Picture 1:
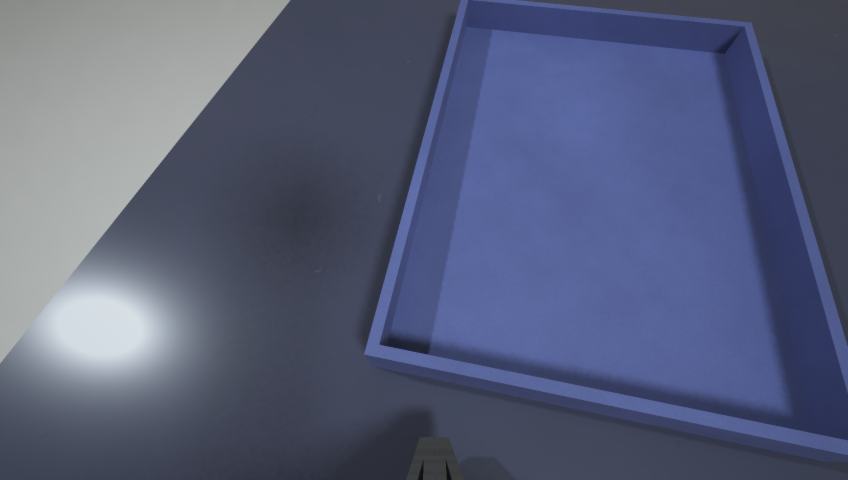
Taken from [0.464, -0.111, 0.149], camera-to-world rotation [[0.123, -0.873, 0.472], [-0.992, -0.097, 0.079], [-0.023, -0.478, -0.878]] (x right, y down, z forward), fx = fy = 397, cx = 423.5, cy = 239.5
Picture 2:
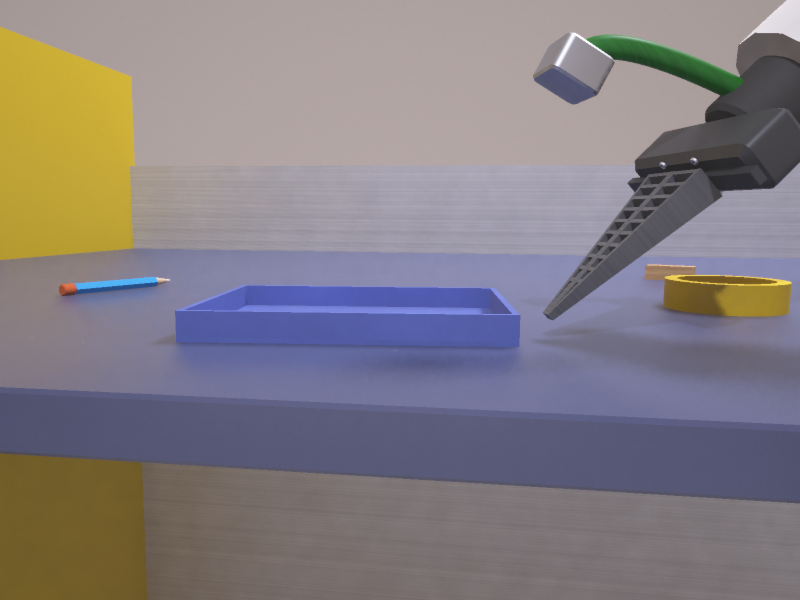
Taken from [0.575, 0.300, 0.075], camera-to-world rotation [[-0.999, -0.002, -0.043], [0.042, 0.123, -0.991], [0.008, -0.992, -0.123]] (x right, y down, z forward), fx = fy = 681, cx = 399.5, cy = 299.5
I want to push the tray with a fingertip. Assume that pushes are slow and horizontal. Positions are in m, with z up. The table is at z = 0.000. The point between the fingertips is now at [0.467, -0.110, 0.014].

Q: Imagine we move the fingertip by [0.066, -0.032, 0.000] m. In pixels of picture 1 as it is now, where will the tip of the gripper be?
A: [539, 257]

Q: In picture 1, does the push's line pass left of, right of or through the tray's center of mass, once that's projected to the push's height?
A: Through it

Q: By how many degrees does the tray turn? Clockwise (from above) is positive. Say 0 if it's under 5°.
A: 0

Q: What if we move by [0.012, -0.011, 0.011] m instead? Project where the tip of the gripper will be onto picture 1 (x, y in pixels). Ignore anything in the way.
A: [476, 400]
